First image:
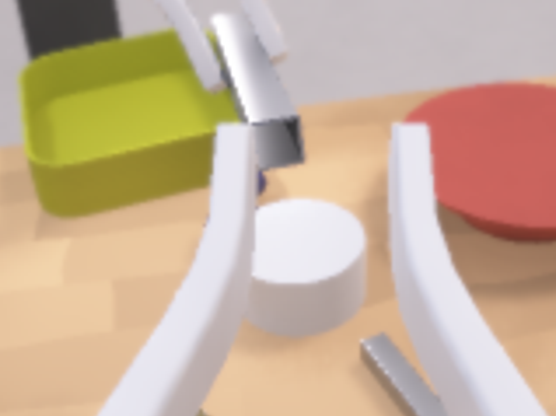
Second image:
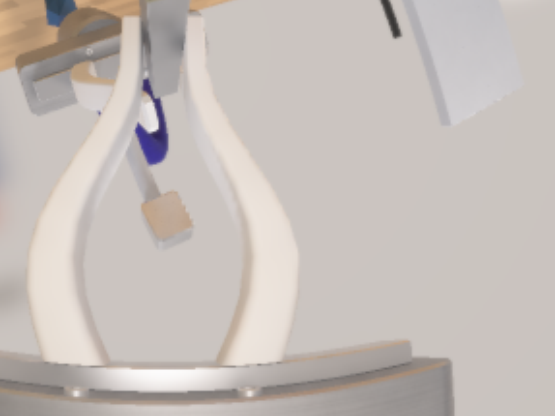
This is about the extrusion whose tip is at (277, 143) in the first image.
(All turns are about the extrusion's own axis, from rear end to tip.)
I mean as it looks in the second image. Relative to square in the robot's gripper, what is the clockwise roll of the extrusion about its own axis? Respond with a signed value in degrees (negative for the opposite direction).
-16.5
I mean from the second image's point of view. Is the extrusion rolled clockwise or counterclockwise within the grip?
Counterclockwise
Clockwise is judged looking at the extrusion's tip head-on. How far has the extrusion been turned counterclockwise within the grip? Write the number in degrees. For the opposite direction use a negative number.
-16.5
